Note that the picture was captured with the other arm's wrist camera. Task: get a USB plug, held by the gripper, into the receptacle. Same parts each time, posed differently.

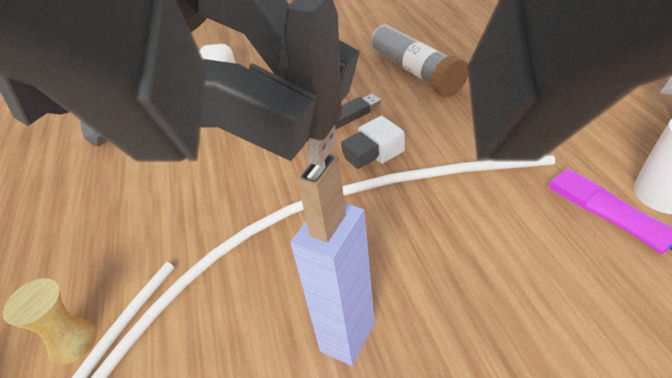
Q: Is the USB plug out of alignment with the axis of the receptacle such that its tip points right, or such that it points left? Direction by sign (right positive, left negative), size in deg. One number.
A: -3
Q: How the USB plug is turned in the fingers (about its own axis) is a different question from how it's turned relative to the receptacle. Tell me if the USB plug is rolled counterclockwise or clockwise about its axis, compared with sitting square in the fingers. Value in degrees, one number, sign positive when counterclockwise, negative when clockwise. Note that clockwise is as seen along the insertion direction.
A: +3
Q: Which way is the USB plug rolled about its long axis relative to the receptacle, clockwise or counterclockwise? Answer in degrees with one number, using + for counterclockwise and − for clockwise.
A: +3
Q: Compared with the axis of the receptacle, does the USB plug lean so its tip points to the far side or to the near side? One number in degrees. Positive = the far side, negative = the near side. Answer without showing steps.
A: +2
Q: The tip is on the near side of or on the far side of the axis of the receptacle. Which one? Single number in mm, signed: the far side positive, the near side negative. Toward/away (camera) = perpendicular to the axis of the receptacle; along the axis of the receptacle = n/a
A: -3.5
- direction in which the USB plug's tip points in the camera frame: [0.04, 0.69, 0.72]
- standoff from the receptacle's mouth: 8.8 mm

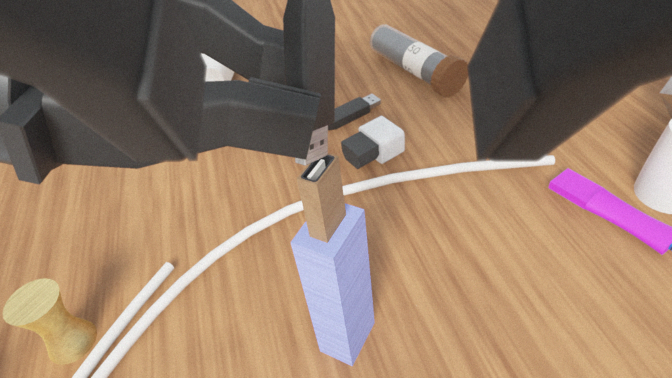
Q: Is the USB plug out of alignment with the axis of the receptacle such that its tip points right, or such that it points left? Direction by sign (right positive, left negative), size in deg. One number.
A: -9
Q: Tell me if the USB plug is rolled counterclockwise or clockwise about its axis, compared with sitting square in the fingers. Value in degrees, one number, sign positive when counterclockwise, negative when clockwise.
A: -32
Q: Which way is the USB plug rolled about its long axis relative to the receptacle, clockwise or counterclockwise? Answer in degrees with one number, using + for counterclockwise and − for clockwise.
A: -8
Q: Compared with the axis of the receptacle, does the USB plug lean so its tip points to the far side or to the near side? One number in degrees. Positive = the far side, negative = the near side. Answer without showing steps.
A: -18
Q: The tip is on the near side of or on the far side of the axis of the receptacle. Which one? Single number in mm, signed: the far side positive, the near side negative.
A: -0.1
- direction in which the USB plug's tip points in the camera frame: [-0.01, 0.90, 0.43]
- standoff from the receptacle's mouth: 4.2 mm
